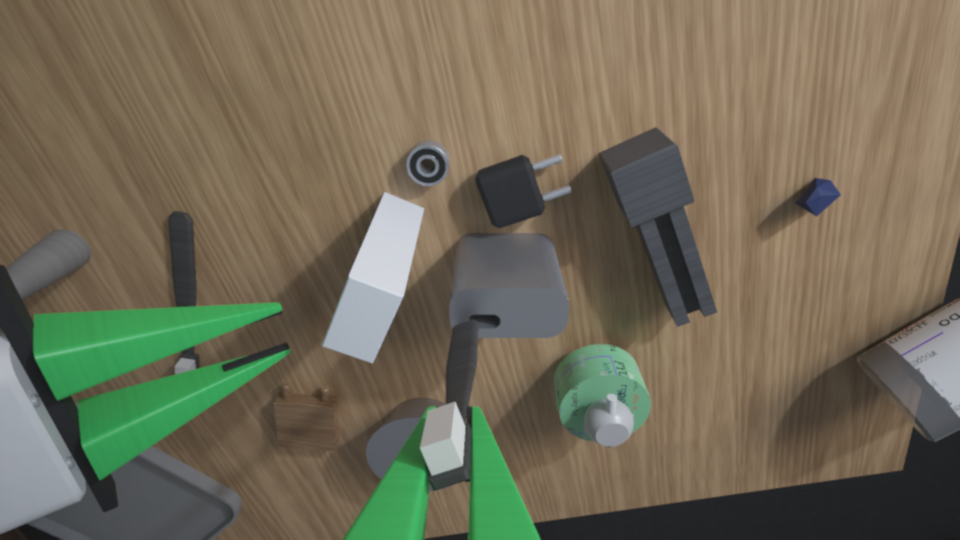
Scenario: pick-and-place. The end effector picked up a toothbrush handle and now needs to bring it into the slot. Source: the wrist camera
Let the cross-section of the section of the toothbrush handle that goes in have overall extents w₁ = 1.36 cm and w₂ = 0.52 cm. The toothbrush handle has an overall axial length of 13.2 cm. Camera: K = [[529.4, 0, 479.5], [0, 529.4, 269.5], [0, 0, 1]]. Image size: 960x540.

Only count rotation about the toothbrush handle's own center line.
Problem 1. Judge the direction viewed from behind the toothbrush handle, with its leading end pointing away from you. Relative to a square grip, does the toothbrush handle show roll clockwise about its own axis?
no

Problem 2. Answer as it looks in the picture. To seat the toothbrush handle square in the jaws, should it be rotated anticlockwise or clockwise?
clockwise
